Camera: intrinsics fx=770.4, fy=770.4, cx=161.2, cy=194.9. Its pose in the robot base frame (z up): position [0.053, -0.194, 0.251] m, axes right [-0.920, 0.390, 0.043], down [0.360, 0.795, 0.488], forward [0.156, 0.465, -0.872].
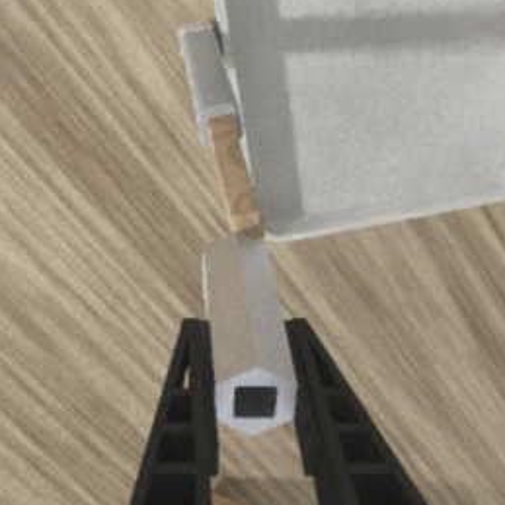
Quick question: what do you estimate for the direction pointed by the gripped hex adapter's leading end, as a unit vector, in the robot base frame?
[-0.04, 0.01, -1.00]

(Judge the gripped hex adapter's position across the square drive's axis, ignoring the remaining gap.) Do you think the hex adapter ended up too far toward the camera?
No

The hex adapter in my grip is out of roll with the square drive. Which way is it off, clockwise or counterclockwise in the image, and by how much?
Clockwise, by 11.6°.

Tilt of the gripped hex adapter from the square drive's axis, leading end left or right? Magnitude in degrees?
Right, 2.4°

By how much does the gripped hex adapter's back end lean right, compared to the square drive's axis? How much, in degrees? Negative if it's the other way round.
-2.4

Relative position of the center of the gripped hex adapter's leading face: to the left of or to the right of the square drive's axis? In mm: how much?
Left, 4.1 mm

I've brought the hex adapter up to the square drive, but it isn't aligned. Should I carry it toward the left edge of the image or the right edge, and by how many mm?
The right edge, 4.1 mm

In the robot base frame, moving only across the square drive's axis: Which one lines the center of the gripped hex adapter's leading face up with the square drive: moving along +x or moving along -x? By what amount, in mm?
-x, 4.9 mm

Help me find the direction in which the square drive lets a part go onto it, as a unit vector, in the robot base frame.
[0.00, 0.00, -1.00]
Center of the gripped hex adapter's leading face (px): (234, 260)
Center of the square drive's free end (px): (248, 229)
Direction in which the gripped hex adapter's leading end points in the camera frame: [0.00, -0.49, 0.87]
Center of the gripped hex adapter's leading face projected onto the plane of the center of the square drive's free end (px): (233, 256)
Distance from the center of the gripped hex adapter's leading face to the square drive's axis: 6.7 mm
